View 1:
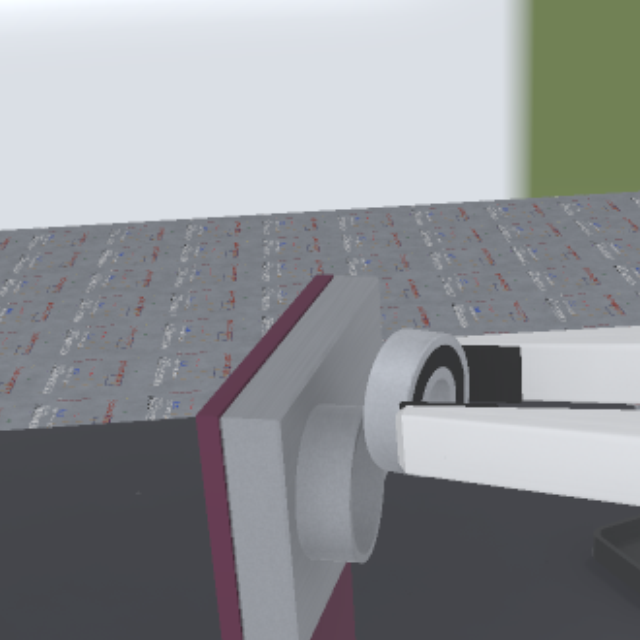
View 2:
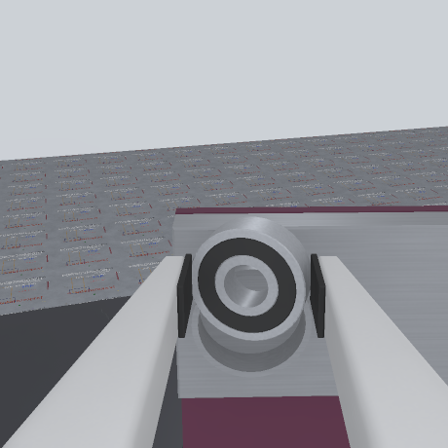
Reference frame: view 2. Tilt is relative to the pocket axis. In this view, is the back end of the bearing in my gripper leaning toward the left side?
Yes
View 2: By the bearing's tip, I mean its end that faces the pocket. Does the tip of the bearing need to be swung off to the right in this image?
No.
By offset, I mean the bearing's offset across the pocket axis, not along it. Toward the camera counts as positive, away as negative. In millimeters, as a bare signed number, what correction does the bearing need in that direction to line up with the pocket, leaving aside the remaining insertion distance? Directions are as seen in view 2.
-20.4
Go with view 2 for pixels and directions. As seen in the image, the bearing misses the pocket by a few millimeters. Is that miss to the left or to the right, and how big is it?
To the right, 1.9 mm
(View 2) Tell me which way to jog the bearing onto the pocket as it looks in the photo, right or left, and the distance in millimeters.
Left, 1.9 millimeters
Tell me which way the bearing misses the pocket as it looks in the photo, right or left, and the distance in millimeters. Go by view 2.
Right, 1.9 millimeters
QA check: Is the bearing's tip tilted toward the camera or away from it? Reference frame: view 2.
The tip is tilted 2° away from the camera.
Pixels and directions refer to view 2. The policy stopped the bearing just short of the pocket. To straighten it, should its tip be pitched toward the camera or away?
Its tip should be pitched toward the camera.
